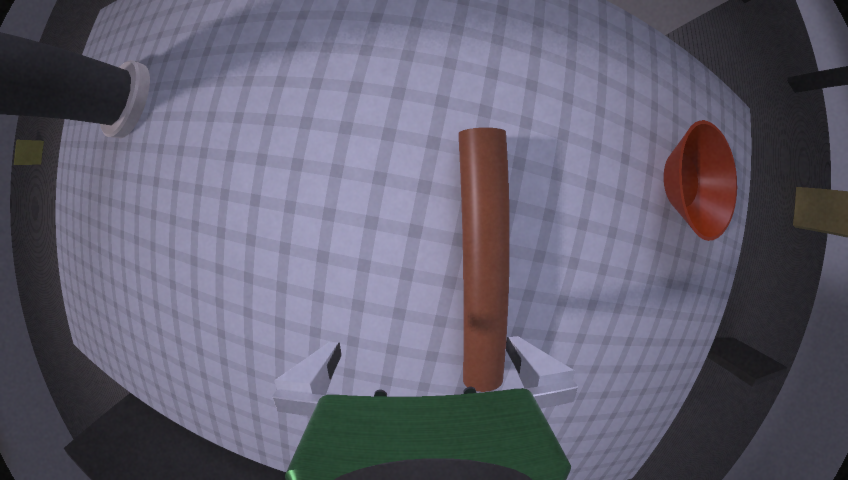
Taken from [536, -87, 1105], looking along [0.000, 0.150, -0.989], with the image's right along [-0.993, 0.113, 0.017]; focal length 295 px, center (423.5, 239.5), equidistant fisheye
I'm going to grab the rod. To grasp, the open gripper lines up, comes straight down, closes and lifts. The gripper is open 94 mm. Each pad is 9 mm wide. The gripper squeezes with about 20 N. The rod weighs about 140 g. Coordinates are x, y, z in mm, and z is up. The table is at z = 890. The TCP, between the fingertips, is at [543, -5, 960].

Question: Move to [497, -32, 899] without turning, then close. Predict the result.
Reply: It's held firmly, and lifts cleanly.

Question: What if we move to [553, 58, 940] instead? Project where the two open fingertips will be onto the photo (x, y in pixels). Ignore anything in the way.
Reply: [354, 408] and [484, 405]

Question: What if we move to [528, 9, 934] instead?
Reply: [375, 345] and [516, 338]
